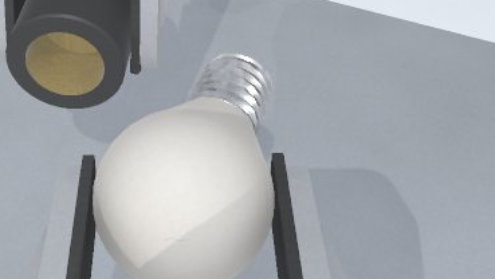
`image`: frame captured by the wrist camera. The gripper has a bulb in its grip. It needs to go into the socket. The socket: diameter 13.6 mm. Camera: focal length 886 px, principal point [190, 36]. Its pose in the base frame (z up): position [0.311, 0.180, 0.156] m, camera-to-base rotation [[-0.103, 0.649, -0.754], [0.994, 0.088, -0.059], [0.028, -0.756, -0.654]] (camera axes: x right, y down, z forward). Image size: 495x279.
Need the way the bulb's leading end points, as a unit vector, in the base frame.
[-0.97, 0.23, -0.06]
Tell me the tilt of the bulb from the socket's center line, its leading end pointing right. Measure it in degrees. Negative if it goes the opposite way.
13
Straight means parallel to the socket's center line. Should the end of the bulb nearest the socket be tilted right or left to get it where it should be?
left
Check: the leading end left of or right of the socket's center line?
right
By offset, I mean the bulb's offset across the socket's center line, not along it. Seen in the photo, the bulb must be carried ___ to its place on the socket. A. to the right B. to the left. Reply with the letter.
B
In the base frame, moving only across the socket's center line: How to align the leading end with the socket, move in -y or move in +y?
-y
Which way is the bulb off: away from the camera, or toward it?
toward
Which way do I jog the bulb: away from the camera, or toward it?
away
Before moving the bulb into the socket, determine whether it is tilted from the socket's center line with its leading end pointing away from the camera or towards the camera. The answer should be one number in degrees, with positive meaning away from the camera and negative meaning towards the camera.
-3
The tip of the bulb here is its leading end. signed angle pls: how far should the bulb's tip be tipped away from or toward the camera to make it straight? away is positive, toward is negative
+3°
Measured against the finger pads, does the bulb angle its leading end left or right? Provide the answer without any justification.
right
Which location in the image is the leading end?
[238, 80]
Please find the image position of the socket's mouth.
[64, 64]
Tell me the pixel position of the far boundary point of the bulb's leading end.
[231, 105]
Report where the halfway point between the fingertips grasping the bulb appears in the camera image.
[183, 178]
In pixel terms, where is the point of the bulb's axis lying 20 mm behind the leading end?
[199, 165]
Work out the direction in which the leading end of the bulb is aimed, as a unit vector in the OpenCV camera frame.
[0.33, -0.57, 0.76]
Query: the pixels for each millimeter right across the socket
5.9
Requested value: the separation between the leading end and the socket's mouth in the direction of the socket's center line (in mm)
5
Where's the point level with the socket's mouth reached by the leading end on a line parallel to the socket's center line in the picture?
[240, 63]
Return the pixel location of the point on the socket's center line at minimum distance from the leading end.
[58, 81]
